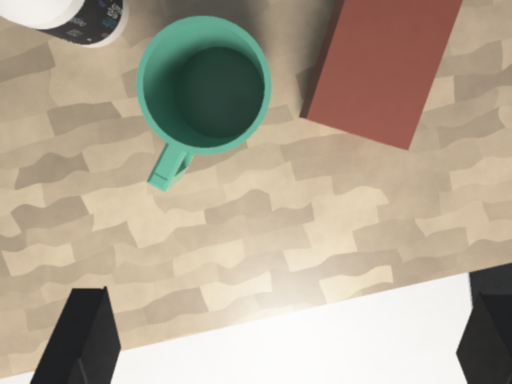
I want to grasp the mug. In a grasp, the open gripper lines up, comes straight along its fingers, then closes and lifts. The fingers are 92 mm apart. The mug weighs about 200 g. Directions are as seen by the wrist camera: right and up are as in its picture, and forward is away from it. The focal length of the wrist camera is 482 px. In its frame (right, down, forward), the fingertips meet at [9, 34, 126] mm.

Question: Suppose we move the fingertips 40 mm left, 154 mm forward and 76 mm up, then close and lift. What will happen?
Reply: It's held firmly, and lifts cleanly.

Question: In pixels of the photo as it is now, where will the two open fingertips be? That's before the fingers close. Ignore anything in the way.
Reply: [124, 119] and [282, 121]

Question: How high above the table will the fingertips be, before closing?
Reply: 68 mm

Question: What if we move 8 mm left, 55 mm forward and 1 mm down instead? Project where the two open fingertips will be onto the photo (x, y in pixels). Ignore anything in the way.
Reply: [137, 282] and [381, 286]

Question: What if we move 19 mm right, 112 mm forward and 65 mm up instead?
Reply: [219, 127] and [405, 129]
